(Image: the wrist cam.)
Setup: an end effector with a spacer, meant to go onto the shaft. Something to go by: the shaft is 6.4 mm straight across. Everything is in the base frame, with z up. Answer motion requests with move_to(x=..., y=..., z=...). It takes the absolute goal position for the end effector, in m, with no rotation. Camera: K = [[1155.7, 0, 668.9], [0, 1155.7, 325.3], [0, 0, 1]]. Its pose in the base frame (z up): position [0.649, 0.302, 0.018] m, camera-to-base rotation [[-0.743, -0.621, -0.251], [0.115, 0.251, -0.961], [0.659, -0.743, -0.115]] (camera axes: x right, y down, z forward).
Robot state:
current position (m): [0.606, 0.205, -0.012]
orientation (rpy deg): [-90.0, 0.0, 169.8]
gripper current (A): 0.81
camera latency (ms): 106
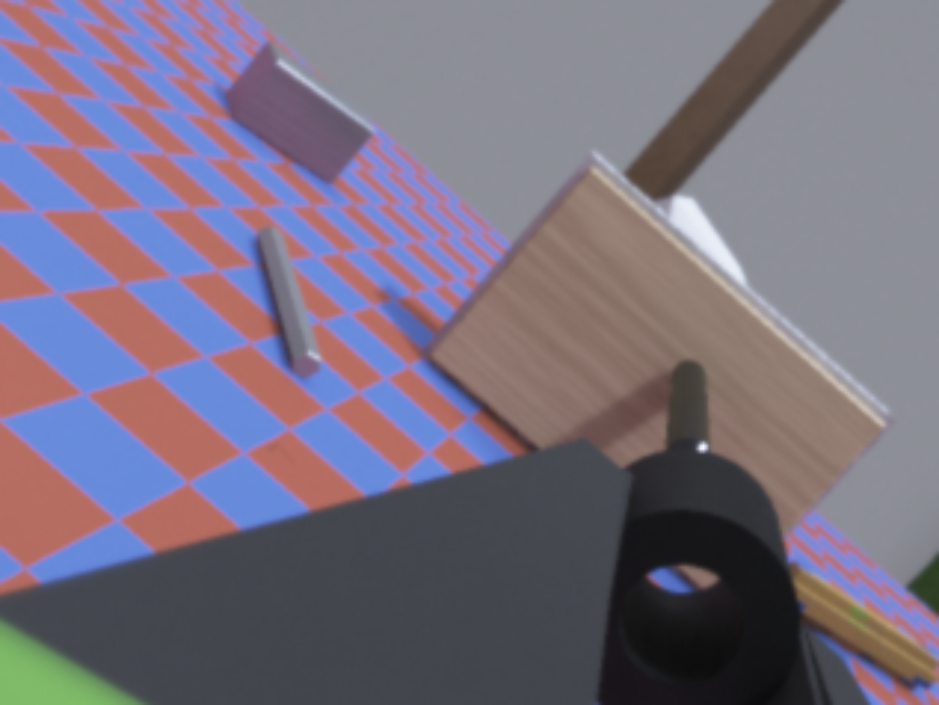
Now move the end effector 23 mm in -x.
move_to(x=0.583, y=0.205, z=-0.012)
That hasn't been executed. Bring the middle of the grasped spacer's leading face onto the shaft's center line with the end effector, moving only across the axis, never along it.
move_to(x=0.605, y=0.205, z=-0.012)
